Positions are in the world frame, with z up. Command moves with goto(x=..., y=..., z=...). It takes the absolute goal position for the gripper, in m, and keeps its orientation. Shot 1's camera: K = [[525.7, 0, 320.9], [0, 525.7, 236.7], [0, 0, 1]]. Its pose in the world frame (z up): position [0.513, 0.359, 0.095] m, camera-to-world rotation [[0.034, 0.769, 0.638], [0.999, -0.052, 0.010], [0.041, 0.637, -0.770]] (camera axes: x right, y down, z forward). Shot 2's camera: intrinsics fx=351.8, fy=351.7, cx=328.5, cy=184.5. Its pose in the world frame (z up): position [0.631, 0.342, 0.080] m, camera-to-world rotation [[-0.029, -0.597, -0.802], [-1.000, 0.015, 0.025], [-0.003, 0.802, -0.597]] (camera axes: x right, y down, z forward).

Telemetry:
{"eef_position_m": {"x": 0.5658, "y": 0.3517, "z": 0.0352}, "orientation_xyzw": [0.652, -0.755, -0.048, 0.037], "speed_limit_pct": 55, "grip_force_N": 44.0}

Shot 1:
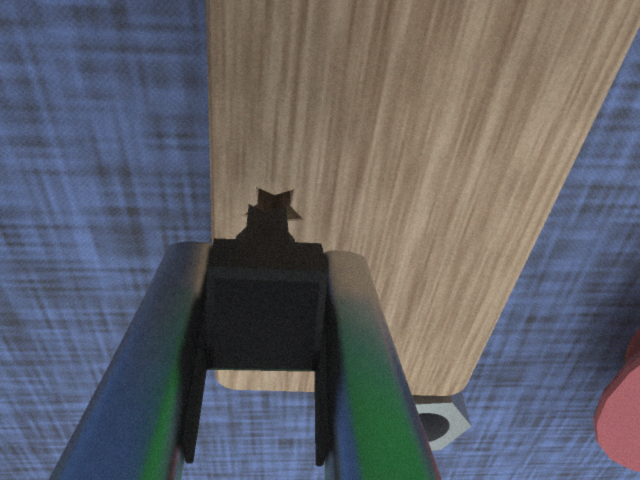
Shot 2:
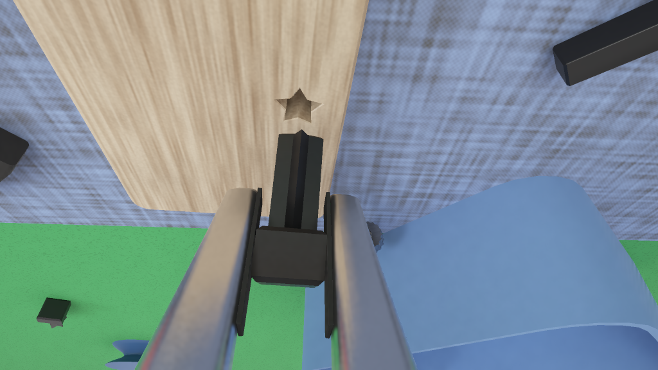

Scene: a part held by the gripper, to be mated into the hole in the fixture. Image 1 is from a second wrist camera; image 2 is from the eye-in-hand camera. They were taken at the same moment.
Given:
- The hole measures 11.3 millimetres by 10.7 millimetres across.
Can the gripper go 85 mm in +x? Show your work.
Now at {"x": 0.5658, "y": 0.3517, "z": 0.0352}
Move by {"x": 0.0850, "y": 0.0000, "z": 0.0000}
x: 0.5658 + 0.0850 = 0.6508
y: 0.3517 + 0.0000 = 0.3517
z: 0.0352 + 0.0000 = 0.0352
Answer: goto(x=0.6508, y=0.3517, z=0.0352)

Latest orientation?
[0.652, -0.755, -0.048, 0.037]

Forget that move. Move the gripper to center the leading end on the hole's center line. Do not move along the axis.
goto(x=0.5679, y=0.3526, z=0.0352)
